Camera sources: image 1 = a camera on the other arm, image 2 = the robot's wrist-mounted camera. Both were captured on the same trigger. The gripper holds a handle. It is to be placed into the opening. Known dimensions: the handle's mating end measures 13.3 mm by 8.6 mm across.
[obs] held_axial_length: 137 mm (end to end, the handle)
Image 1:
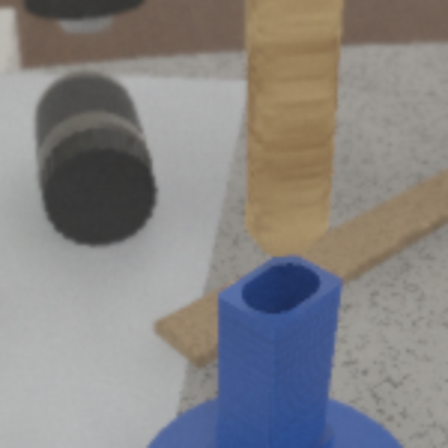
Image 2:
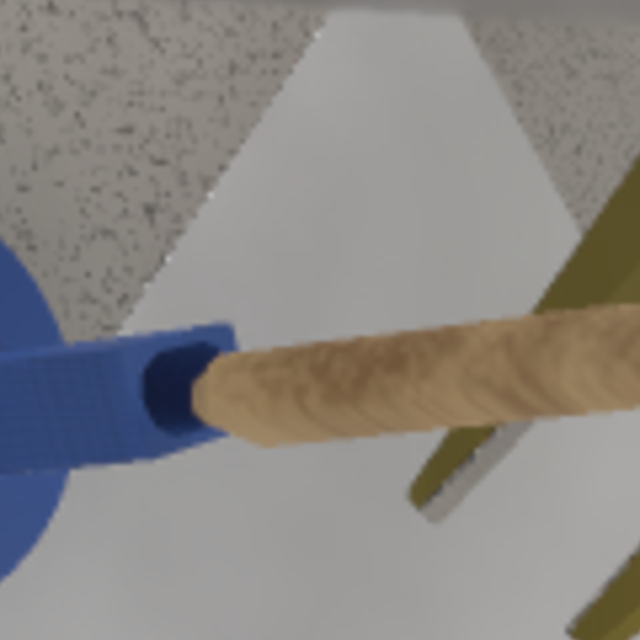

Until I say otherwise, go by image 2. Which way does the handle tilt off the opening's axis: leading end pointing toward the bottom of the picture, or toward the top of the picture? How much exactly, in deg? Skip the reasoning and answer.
0 deg

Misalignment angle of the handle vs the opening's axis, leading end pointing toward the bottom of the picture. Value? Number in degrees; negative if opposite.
0

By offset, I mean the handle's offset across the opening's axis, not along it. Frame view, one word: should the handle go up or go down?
up

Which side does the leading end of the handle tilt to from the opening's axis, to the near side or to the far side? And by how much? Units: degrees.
Near side, 1 deg

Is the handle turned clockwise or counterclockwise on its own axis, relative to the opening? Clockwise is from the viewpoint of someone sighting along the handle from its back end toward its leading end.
Clockwise

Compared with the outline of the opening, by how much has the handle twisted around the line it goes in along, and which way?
Clockwise, 34°.

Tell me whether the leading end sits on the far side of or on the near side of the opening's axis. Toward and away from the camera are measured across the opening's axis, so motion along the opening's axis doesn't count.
Near side

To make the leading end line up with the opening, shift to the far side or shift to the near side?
Far side
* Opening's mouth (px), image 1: (281, 287)
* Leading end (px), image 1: (286, 246)
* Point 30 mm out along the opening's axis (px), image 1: (290, 118)
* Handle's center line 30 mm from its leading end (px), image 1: (293, 72)
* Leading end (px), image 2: (218, 404)
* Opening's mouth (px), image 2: (191, 388)
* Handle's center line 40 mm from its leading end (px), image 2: (544, 367)
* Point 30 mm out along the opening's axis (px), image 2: (420, 360)
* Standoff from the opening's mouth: 5.7 mm
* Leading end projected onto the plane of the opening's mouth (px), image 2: (176, 409)
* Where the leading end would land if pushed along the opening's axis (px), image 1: (284, 274)

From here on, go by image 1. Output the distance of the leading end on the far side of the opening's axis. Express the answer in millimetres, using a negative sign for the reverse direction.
3.5

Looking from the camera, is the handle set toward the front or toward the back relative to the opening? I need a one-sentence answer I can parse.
It is set toward the back.

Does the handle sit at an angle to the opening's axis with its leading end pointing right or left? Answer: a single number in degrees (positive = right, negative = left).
1

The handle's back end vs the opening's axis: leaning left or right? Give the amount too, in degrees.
Left, 1 deg
